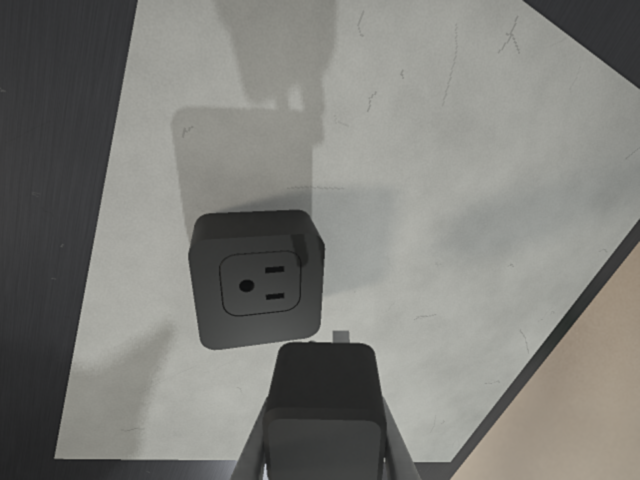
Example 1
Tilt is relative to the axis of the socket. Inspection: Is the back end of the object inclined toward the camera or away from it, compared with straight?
The back end is inclined 8° toward the camera.

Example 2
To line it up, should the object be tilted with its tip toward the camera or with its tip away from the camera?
Tilt it 8° with its tip toward the camera.

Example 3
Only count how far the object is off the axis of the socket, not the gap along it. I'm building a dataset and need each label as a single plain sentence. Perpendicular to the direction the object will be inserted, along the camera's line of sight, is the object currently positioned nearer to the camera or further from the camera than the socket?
It is positioned further from the camera.

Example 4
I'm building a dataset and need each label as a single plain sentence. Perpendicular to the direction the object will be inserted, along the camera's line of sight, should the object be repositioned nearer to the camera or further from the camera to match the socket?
It should be repositioned nearer to the camera.

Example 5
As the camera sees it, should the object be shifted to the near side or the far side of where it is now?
the near side

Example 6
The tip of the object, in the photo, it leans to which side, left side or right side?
right

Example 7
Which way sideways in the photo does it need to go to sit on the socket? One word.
left

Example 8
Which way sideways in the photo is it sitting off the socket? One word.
right
